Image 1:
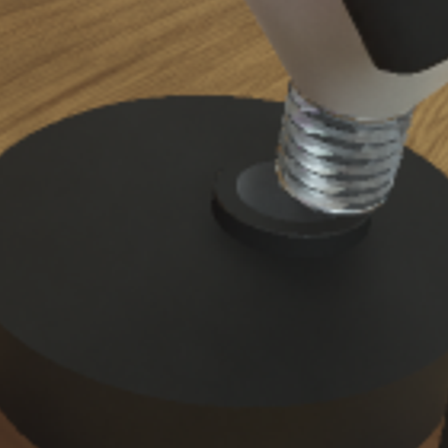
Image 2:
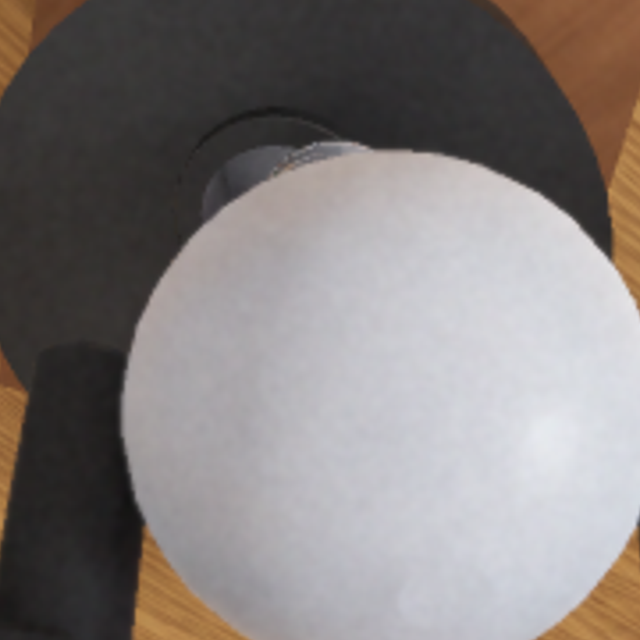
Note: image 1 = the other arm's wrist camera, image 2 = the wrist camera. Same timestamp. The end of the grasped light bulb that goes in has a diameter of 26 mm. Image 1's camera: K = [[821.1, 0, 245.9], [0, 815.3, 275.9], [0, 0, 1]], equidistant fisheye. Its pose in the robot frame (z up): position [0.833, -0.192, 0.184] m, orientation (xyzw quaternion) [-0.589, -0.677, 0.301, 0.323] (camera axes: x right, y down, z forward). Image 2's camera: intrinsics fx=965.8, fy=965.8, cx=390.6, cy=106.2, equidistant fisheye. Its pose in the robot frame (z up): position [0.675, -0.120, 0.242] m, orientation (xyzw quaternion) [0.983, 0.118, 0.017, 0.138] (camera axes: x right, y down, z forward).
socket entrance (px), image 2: (276, 218)
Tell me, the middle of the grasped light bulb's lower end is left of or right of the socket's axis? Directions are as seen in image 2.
right
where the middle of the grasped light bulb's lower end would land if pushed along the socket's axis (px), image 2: (336, 190)
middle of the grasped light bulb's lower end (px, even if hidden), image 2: (333, 210)
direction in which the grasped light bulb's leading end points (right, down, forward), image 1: [-0.10, 0.68, 0.73]
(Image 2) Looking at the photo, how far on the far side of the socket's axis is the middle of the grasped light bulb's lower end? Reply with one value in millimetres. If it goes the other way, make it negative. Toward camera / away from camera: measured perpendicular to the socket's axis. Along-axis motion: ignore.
-7.7
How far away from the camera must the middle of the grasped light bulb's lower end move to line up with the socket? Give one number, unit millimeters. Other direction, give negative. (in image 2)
7.7
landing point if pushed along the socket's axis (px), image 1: (327, 214)
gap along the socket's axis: 9.3 mm
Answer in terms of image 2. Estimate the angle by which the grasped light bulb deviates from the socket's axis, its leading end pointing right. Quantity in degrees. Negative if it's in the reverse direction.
-9
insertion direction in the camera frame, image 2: [0.00, -0.28, 0.96]
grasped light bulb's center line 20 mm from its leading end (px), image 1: (349, 103)
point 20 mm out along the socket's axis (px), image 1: (305, 112)
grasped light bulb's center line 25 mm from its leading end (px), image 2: (351, 277)
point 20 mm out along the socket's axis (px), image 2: (263, 267)
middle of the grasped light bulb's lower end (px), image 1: (333, 178)
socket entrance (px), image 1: (294, 189)
